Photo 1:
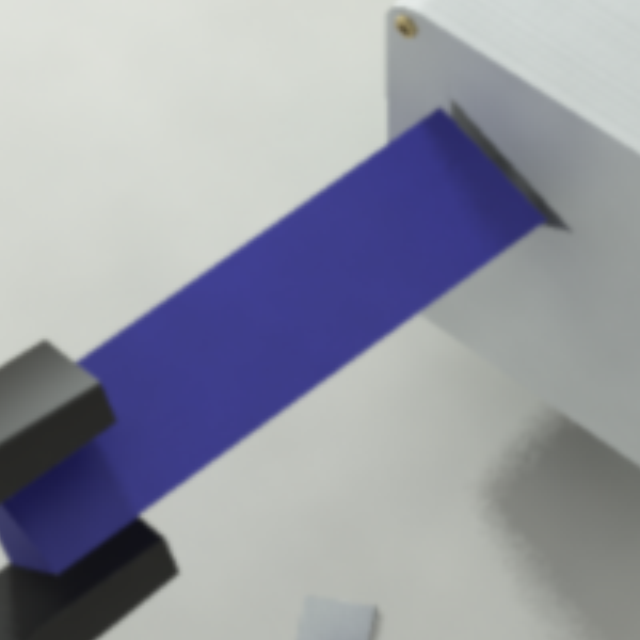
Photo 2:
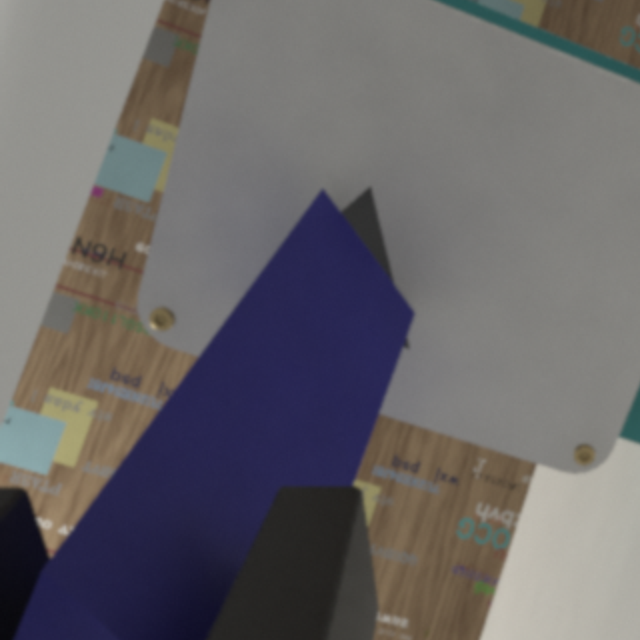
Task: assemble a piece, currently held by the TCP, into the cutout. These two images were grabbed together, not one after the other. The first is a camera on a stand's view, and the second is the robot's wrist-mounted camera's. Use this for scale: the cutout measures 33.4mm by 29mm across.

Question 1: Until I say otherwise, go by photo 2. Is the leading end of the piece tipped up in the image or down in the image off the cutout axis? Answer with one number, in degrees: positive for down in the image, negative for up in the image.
-10
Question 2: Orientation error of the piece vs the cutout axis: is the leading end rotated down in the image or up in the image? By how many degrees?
10 degrees up
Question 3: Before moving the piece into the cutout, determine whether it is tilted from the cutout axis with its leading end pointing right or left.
right
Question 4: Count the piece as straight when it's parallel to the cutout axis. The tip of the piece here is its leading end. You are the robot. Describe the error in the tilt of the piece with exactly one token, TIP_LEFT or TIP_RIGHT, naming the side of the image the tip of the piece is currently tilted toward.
TIP_RIGHT
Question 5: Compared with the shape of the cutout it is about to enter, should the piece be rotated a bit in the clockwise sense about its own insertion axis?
Yes
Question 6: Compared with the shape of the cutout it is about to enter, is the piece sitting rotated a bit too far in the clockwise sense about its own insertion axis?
No
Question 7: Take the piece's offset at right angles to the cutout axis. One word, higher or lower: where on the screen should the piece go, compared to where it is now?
lower
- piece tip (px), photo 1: [487, 185]
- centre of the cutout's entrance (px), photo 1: [491, 178]
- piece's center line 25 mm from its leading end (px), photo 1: [384, 259]
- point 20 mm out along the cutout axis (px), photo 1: [422, 247]
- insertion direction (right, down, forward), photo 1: [0.67, -0.65, 0.36]
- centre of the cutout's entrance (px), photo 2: [342, 278]
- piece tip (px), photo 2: [334, 273]
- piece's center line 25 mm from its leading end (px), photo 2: [302, 329]
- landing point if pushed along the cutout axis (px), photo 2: [336, 270]
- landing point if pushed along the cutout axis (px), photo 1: [496, 176]
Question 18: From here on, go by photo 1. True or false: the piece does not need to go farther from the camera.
False
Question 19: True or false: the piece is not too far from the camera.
True
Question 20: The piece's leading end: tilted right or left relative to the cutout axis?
right
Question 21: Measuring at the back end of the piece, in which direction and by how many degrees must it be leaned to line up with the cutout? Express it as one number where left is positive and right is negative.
-9°
